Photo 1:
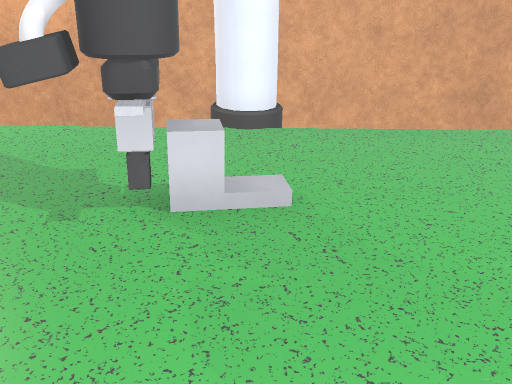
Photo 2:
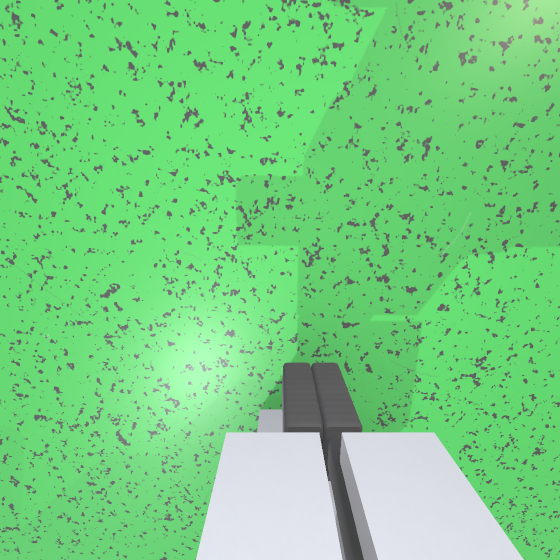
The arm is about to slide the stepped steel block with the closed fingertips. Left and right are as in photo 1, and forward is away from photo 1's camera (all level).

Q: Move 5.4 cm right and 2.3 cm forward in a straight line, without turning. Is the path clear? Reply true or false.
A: false
